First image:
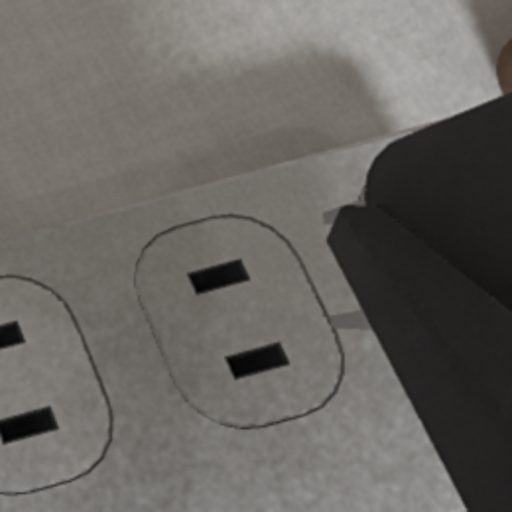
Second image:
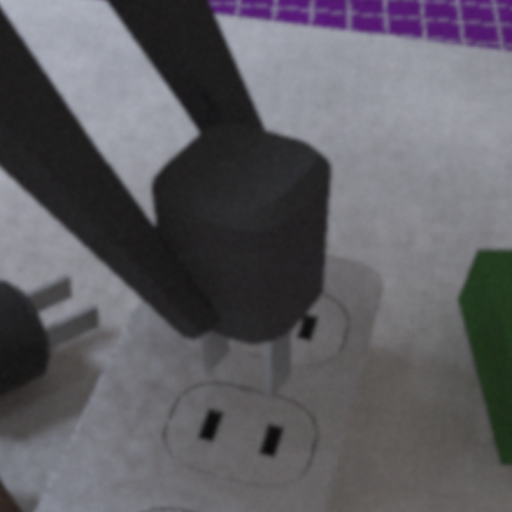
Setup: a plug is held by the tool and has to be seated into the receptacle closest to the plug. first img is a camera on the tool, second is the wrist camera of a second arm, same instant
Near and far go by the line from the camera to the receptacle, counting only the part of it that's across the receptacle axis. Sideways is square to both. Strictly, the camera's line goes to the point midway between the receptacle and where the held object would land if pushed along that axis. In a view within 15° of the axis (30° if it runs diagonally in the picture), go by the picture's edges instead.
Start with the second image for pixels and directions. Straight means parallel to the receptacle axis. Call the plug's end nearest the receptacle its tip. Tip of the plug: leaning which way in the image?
Right
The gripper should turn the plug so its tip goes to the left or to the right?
So the tip goes to the left.
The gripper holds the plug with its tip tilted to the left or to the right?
The tip is tilted to the right.
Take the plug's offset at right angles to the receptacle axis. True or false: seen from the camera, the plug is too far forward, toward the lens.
True
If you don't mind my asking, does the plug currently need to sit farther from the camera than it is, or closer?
farther
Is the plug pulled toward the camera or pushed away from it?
pulled
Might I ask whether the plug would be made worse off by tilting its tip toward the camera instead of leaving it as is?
Yes
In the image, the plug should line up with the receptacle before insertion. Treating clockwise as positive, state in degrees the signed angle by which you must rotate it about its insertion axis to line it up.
-18°
